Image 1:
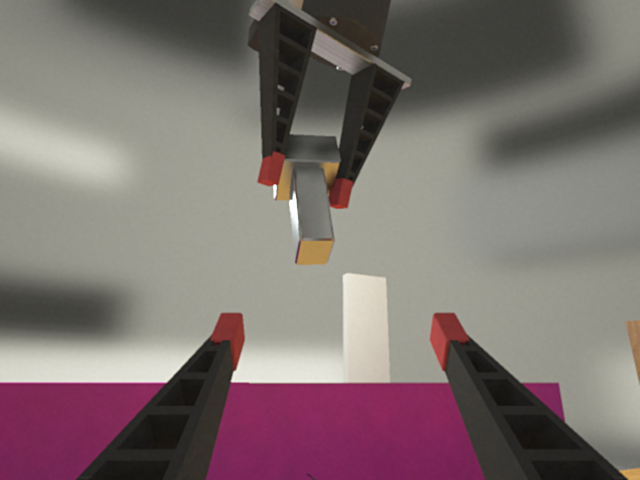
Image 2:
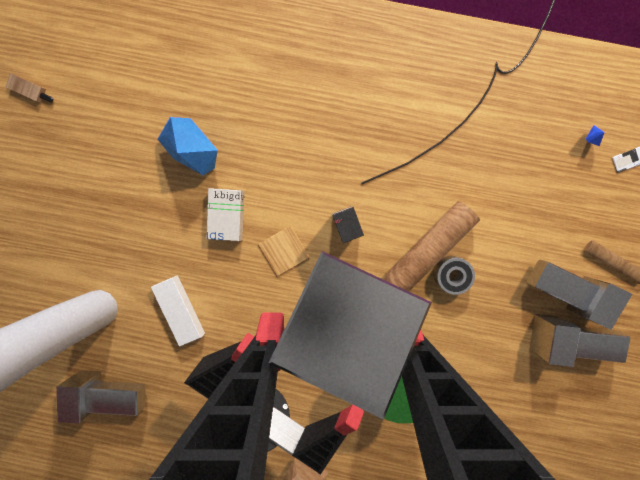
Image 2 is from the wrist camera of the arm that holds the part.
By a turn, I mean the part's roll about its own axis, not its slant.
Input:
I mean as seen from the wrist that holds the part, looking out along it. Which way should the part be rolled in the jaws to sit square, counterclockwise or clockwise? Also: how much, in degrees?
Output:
Counterclockwise, 25°
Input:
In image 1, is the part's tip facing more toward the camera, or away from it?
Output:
Toward
